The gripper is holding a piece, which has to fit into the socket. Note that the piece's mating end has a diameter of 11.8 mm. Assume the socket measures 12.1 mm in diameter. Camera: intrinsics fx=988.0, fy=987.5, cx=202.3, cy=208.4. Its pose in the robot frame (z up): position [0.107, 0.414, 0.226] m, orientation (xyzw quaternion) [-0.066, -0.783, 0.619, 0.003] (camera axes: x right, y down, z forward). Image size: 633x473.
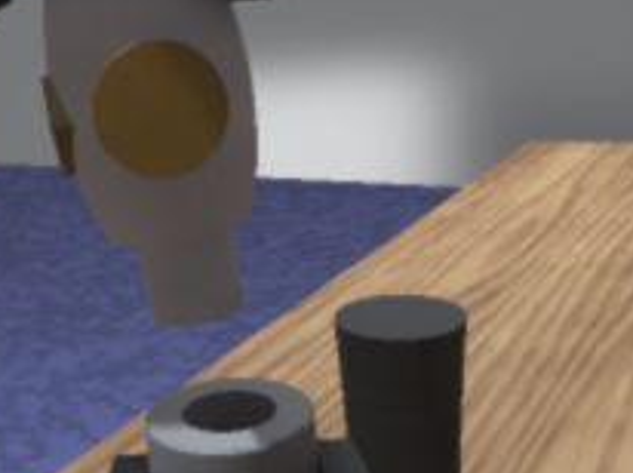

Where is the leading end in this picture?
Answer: (199, 312)
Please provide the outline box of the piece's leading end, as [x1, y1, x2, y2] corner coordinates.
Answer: [155, 298, 243, 327]
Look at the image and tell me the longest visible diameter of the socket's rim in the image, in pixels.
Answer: 96
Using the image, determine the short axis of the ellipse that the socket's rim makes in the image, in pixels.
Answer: 42
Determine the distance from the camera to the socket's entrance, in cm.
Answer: 12.7 cm
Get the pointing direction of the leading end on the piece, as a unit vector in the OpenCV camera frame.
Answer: [0.20, 0.97, 0.16]
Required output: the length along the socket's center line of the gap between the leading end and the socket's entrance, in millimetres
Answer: 12.7
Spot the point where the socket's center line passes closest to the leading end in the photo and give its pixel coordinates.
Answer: (220, 315)
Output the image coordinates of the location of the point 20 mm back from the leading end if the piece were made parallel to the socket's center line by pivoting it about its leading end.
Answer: (185, 155)
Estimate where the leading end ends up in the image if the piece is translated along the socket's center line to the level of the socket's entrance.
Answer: (207, 406)
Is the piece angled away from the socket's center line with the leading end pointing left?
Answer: No
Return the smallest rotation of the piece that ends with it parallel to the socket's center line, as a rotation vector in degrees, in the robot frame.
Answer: [-5, -6, 0]
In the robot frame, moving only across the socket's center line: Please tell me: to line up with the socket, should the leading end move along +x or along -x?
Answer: -x
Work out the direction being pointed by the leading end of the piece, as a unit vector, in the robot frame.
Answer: [-0.12, 0.08, -0.99]
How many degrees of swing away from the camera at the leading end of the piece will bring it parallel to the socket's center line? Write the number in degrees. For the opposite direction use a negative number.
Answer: 4
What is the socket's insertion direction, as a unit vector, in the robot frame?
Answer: [-0.01, 0.00, -1.00]
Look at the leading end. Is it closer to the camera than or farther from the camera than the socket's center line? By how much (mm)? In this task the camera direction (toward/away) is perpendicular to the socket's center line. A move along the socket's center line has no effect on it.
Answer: 1.8 mm farther
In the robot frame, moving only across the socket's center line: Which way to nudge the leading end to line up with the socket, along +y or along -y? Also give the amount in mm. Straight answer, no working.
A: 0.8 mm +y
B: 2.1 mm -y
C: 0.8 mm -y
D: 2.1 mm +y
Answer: D
